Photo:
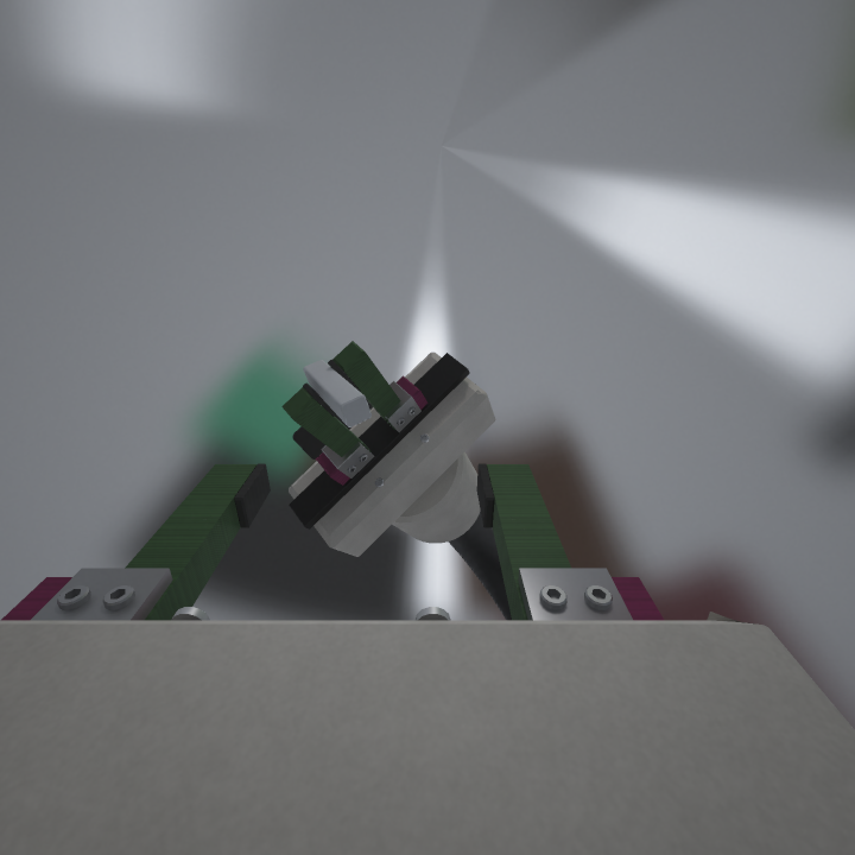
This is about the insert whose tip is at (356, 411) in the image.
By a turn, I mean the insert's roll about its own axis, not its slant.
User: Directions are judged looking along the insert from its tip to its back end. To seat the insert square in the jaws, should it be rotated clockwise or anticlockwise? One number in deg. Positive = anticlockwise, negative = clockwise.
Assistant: 21
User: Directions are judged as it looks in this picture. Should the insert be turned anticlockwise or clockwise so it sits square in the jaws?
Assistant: anticlockwise
